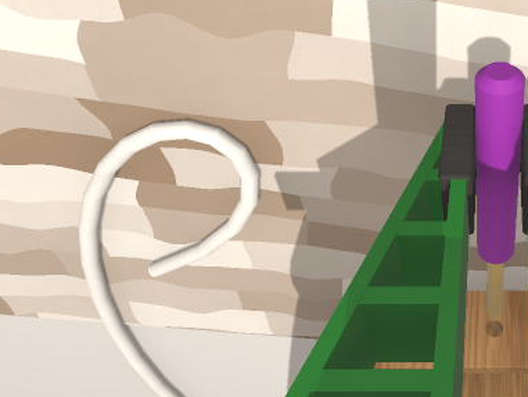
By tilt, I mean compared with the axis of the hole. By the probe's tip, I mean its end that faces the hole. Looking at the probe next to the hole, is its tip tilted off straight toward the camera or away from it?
Its tip is tilted off away from the camera.
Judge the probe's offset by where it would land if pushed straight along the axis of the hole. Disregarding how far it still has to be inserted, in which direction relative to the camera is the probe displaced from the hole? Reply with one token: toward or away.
toward
